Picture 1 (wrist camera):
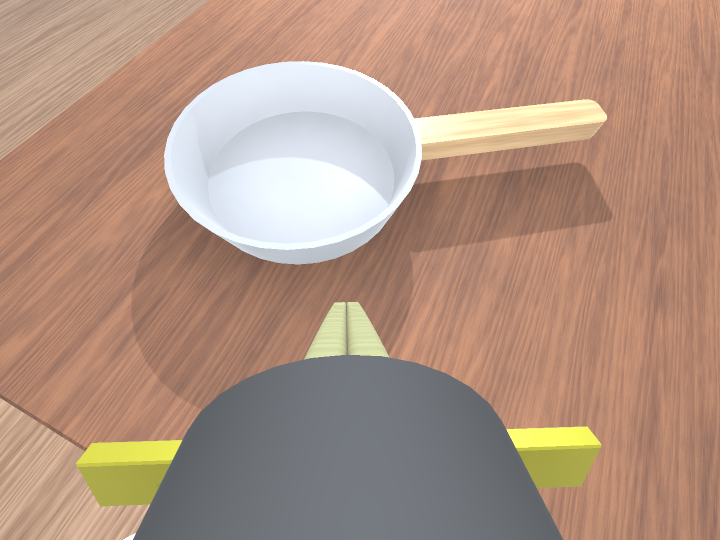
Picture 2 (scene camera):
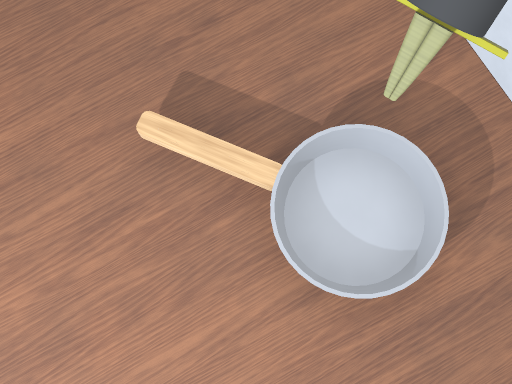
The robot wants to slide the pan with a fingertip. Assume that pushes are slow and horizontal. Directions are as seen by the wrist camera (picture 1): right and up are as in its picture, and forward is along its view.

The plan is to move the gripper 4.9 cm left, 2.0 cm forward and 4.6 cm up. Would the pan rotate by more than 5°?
Yes.

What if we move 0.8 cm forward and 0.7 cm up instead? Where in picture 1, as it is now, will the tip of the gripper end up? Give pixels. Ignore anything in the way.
(347, 289)
